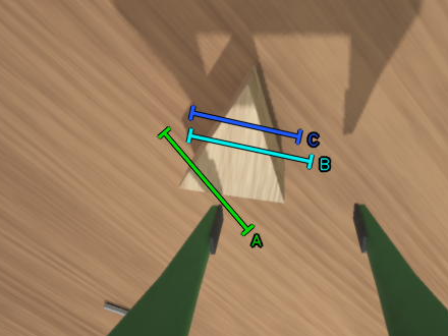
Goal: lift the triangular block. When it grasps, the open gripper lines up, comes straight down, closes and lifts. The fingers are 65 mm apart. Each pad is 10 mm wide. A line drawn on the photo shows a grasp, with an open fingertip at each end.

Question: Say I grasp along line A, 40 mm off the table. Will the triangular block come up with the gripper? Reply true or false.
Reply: false
